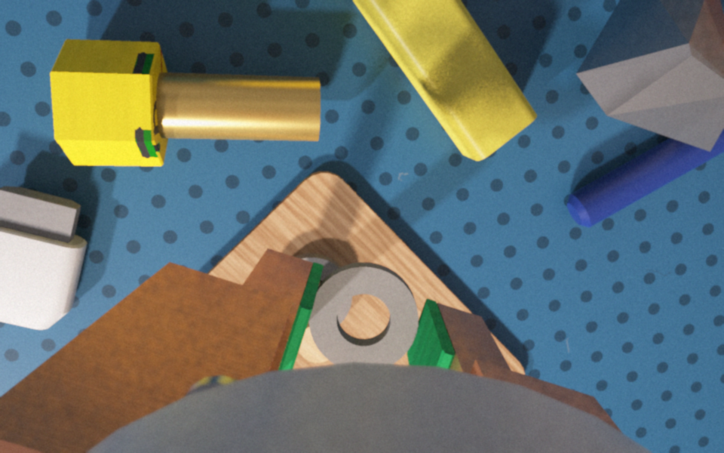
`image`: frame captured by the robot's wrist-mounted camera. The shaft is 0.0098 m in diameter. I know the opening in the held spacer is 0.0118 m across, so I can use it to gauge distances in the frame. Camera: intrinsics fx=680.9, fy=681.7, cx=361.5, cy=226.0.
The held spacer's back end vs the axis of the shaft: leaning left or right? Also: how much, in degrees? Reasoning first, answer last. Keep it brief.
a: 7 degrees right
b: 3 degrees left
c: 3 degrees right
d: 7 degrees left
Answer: Leading end at (363, 313)
10 mm back along its center line: (363, 328)
If it were straight, that would be at (369, 330)
The difference has a component of 5.5 px left
At about 4.77 px/mm, that's 5.5 / 4.77 = 1.2 mm
Its back end leans asin(1.2 / 10) = 7° that way, so its leading end points right
Answer: d
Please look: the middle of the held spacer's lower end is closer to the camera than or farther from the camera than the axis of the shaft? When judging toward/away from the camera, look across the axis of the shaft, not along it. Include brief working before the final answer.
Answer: Leading end at (363, 313), shaft at (318, 343)
Gap along the axis ≈ 9.1 mm
Pushed straight on, it lands at (358, 300)
Its miss has a component of 31.6 px closer to the camera
Scale that way ≈ 3.94 px/mm
Offset = 31.6 / 3.94 = 8.0 mm
Answer: closer
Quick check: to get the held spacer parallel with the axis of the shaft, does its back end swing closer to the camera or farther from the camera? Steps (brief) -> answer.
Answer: If it were straight, the held spacer would be seen about 22° from end-on
It's seen about 17° from end-on
Its back end leans 22 - 17 = 5° closer to the camera, so its leading end points farther from the camera
Answer: farther
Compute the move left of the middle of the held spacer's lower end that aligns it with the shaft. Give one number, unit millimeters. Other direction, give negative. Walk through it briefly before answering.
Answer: Leading end at (363, 313), shaft at (318, 343)
Gap along the axis ≈ 9.1 mm
Pushed straight on, it lands at (358, 300)
Its miss has a component of 49.7 px right
Scale that way ≈ 4.22 px/mm
Offset = 49.7 / 4.22 = 11.8 mm
Answer: 11.8
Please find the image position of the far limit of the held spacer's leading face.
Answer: (375, 362)
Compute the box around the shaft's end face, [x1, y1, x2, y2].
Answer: [298, 324, 338, 362]
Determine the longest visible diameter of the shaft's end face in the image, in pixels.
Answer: 41 px
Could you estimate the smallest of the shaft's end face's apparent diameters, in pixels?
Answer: 38 px
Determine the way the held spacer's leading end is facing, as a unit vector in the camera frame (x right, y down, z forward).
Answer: [0.00, -0.17, 0.98]
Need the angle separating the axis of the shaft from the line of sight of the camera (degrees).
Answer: 23 degrees
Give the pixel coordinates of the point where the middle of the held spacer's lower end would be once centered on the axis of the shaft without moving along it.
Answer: (321, 359)
